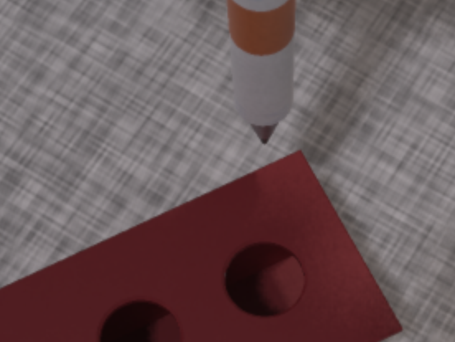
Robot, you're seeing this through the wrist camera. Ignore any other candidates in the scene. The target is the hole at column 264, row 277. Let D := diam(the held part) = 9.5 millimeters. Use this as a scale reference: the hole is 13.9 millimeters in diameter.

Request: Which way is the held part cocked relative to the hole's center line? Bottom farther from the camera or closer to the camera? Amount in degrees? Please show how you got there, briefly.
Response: If it were straight, the held part would be seen about 28° from end-on
It's seen about 26° from end-on
Its back end leans 28 - 26 = 2° closer to the camera, so its bottom points farther from the camera
So: Farther, 2°
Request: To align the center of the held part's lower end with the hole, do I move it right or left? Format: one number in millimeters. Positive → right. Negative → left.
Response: -0.7
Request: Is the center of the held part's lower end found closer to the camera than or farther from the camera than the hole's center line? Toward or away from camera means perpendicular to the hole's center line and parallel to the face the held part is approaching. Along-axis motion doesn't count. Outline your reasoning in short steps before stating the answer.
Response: Bottom at (264, 141), hole at (264, 277)
Gap along the axis ≈ 9.1 mm
Pushed straight in, it lands at (265, 165)
Its miss has a component of 111.6 px farther from the camera
Scale that way ≈ 5.19 px/mm
Offset = 111.6 / 5.19 = 21.5 mm
So: Farther
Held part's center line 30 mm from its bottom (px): (262, 52)
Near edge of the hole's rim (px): (265, 315)
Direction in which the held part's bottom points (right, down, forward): [0.00, 0.27, 0.96]
